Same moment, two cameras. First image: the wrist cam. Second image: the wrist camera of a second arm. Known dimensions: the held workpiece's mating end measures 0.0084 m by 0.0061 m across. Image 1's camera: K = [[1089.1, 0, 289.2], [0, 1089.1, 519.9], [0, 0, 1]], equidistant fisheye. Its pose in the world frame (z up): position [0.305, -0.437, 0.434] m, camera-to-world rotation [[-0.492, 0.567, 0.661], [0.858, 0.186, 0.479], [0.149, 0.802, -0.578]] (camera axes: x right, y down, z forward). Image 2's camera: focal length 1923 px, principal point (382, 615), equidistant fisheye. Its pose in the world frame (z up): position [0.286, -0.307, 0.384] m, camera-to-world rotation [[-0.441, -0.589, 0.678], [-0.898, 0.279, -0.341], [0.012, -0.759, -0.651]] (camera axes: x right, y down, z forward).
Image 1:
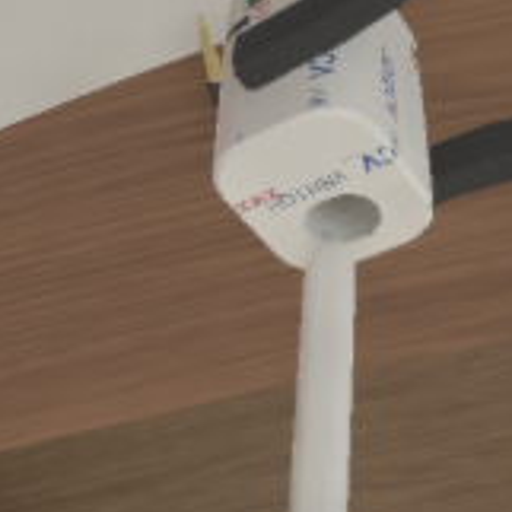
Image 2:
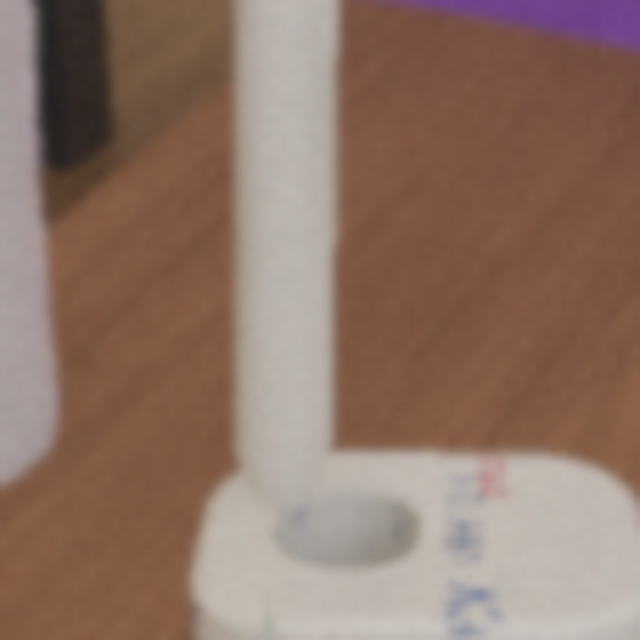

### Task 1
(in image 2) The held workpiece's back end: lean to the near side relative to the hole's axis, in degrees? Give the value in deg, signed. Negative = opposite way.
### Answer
-2
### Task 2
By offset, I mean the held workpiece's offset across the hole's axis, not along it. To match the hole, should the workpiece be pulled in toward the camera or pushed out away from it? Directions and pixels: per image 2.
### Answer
Pulled in
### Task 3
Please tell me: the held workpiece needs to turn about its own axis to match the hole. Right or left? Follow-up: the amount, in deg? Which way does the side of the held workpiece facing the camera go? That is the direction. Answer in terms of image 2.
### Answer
23° right
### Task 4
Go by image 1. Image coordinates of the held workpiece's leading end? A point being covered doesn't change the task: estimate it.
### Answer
(331, 250)
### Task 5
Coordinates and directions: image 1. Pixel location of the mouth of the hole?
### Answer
(342, 220)
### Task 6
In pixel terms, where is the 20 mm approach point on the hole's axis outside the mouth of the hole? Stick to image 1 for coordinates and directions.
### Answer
(344, 312)
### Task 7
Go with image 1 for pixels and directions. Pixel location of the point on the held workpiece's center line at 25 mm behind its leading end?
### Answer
(325, 367)
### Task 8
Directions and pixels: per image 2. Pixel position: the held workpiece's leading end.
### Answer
(283, 495)
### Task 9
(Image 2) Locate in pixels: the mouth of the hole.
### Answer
(348, 528)
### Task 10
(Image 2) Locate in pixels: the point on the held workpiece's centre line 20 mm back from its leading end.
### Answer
(284, 242)
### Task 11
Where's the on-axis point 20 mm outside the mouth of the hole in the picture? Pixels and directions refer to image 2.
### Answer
(345, 272)
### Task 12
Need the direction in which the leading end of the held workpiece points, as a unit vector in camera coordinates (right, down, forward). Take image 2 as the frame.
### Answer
[-0.02, 0.89, 0.45]
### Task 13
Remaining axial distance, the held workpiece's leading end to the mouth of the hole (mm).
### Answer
0.3 mm
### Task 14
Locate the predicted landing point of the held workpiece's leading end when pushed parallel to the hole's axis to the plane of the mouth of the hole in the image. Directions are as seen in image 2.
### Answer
(283, 498)
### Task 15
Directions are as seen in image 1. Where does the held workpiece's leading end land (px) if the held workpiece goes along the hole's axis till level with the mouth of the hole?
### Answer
(331, 249)
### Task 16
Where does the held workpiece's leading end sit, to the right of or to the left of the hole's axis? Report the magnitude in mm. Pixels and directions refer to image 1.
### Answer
2.0 mm left
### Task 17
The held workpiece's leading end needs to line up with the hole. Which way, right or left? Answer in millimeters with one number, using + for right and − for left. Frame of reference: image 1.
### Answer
2.0
